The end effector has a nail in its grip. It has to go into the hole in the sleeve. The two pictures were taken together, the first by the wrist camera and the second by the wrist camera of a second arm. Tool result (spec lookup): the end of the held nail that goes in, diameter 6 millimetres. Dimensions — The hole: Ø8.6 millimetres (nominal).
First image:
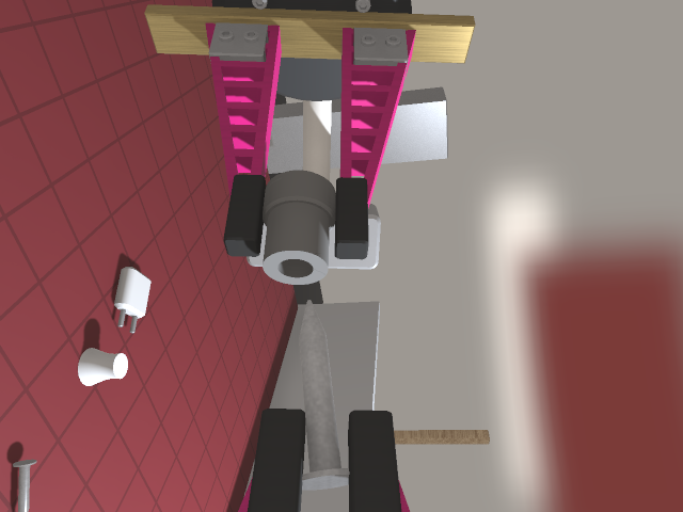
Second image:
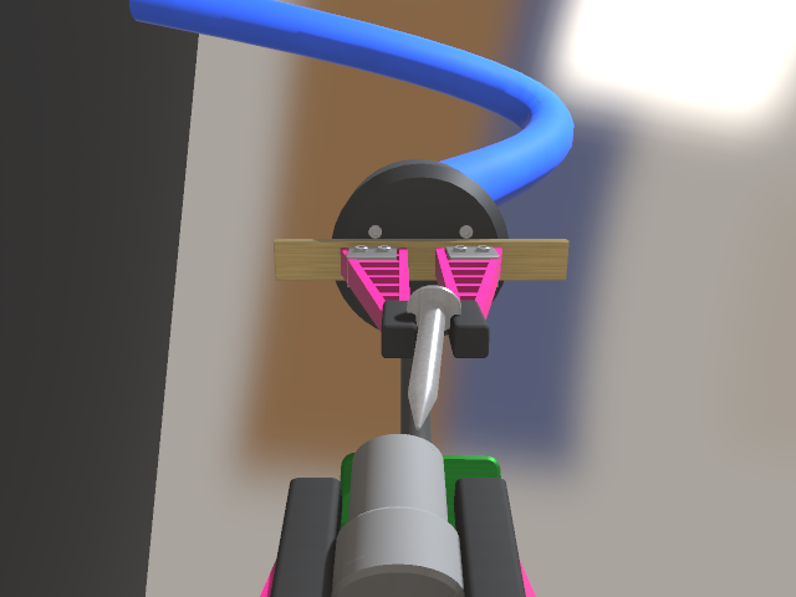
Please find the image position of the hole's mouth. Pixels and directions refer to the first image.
(295,268)
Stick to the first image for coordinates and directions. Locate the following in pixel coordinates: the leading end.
(309,300)
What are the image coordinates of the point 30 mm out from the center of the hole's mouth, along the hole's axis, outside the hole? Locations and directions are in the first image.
(287,390)
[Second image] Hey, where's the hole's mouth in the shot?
(397,464)
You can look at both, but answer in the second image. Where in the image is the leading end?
(418,428)
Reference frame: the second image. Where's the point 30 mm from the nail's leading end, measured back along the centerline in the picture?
(431,329)
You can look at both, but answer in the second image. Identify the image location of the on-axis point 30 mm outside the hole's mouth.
(397,349)
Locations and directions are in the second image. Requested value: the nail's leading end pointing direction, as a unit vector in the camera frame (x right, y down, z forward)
[-0.13, 0.58, -0.81]
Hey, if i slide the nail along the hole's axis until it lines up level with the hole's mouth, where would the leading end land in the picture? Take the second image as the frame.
(419,471)
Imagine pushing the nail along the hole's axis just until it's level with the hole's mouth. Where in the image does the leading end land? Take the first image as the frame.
(311,264)
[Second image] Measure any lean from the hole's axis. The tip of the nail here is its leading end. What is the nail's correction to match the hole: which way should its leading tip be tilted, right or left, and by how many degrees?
Right, 7.4 degrees
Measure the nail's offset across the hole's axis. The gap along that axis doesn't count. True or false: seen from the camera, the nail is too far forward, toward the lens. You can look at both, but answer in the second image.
False
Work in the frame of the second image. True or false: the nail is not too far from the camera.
False
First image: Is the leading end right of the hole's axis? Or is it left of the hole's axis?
right
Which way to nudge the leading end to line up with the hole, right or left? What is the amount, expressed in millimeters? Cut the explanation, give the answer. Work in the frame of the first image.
left, 4 mm
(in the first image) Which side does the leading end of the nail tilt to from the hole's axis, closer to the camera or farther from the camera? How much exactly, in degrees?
farther, 1.3 degrees
